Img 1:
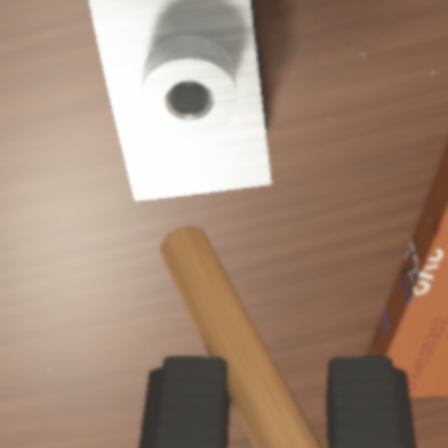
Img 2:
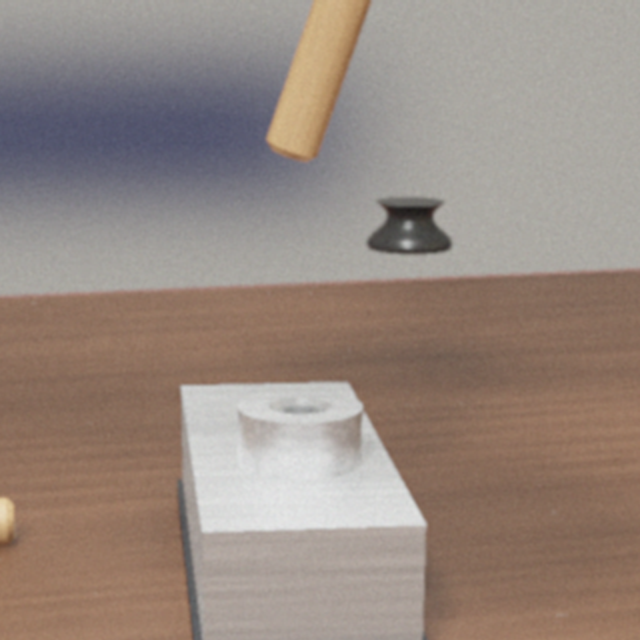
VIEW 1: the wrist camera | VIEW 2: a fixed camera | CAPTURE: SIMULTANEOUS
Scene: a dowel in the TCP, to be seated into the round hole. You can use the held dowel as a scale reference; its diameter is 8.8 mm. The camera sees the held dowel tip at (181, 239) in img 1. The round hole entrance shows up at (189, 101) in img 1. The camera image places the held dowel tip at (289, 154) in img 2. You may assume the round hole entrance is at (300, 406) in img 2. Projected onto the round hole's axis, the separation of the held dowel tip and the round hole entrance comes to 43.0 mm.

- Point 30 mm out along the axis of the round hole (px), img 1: (190, 191)
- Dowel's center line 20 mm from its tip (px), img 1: (222, 322)
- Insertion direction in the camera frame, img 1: [-0.10, -0.52, 0.85]
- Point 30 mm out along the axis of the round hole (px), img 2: (300, 233)
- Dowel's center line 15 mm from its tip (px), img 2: (319, 67)
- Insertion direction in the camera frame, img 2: [-0.01, 0.95, 0.30]
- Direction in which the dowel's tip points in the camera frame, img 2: [-0.33, 0.88, 0.33]
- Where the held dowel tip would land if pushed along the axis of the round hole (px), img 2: (289, 406)
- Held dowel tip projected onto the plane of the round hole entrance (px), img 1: (180, 101)
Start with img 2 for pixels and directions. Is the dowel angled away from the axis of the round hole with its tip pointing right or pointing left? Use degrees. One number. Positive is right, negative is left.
-19
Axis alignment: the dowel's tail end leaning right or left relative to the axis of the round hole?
Right
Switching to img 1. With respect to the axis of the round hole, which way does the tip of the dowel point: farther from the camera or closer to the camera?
Closer
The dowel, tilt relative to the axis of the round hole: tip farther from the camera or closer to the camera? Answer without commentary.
Closer
